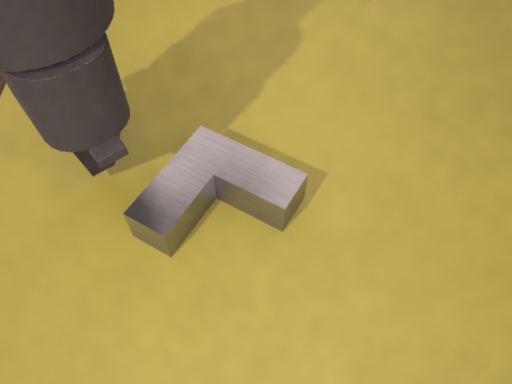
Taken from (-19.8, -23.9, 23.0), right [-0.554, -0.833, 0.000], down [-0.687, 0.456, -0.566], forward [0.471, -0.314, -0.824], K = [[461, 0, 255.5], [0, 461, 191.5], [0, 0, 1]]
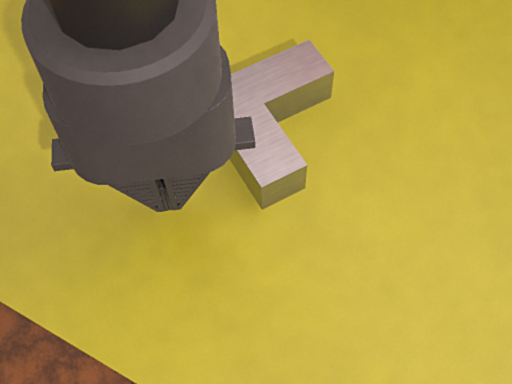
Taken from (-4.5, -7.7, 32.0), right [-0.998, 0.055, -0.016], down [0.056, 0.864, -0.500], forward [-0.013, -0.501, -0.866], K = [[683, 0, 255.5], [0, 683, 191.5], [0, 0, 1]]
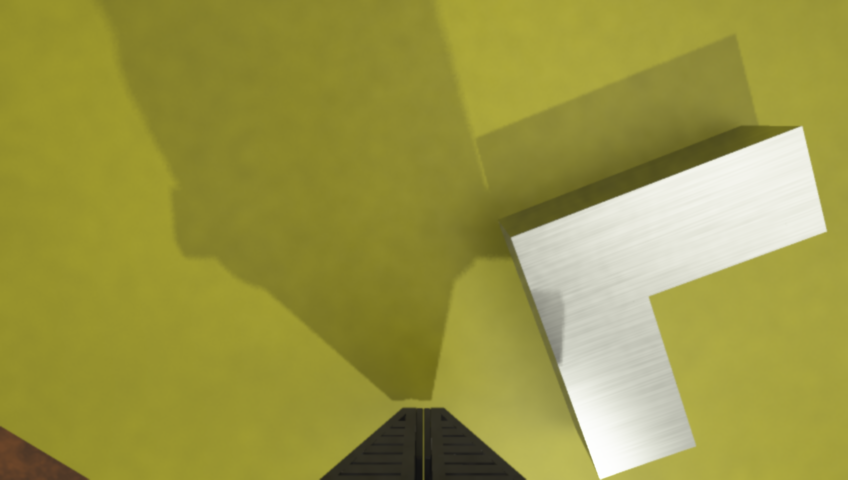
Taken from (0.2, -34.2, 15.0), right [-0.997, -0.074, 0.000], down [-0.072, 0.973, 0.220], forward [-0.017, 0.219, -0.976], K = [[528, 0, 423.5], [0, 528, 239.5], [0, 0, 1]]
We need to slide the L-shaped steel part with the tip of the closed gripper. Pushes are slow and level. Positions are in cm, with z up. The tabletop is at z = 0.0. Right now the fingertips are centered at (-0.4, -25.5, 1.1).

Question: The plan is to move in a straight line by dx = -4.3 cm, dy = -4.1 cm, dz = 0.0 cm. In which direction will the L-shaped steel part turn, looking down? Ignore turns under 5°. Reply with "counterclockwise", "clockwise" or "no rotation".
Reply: no rotation
